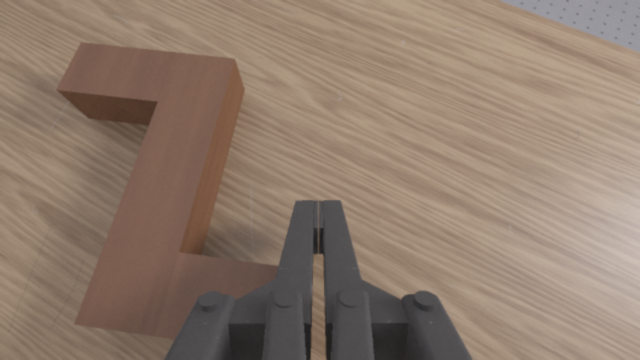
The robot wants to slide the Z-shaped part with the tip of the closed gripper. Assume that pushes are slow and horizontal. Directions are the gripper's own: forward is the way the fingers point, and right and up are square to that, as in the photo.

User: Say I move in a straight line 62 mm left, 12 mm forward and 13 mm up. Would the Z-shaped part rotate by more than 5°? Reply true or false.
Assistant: false
